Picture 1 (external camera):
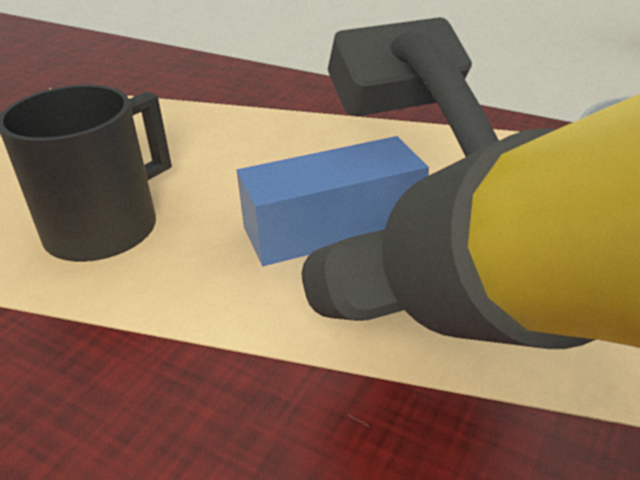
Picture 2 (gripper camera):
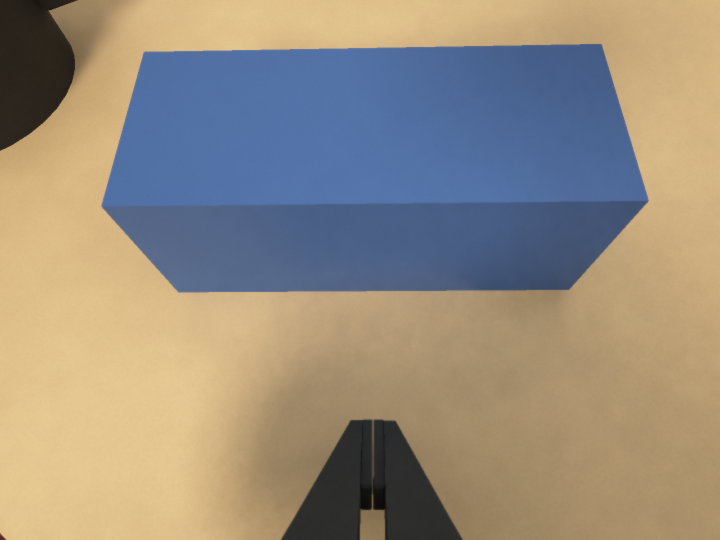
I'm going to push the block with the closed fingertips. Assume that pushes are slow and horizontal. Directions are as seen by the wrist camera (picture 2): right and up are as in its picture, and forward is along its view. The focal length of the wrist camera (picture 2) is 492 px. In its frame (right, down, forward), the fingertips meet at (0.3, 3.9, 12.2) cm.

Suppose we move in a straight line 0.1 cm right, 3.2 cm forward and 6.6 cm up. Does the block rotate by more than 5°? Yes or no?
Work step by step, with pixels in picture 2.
The push goes from (373, 429) to (372, 186).
In picture 2, it goes mostly up.
The center of mass is at (371, 179). Projected to the push's height, it's at (371, 202).
The push's line passes through the center of mass.
Pushing up, through the center of mass, slides it with almost no turn.
Answer: No
